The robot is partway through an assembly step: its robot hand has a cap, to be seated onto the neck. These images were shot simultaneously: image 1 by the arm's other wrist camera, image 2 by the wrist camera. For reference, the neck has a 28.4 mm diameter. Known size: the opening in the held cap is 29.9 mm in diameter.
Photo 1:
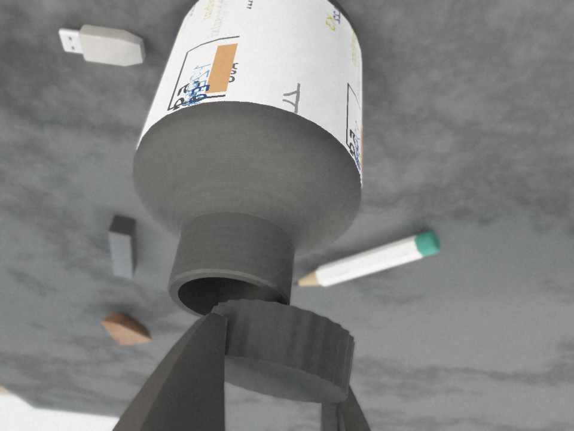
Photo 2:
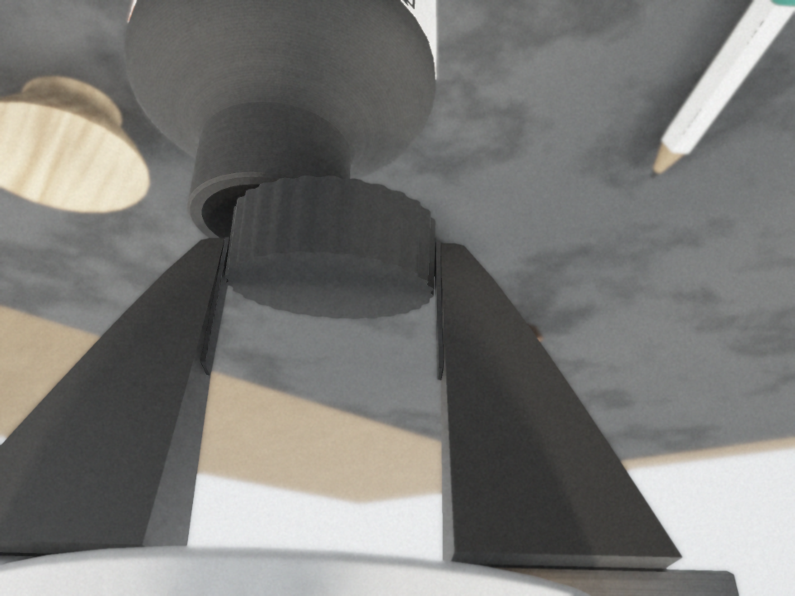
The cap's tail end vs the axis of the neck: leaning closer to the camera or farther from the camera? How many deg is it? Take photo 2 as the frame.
8 deg farther

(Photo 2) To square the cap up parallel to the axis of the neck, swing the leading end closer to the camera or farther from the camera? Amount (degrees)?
8 deg farther

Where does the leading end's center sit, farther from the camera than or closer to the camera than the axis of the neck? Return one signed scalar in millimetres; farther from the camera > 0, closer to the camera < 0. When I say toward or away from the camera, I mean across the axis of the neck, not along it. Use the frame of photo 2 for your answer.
-7

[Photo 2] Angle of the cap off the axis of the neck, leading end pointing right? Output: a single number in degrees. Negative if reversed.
0

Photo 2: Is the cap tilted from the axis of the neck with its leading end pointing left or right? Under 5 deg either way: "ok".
ok
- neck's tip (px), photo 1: (228, 301)
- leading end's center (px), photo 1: (282, 329)
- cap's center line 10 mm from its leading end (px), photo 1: (272, 372)
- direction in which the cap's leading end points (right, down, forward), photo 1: [0.21, -0.83, 0.51]
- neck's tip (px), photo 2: (268, 222)
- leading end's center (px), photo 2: (336, 223)
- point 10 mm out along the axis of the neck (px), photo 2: (262, 271)
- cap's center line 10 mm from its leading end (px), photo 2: (331, 279)
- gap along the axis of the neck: 3 mm
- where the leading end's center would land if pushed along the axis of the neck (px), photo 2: (337, 206)
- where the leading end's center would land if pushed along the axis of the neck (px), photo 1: (283, 315)
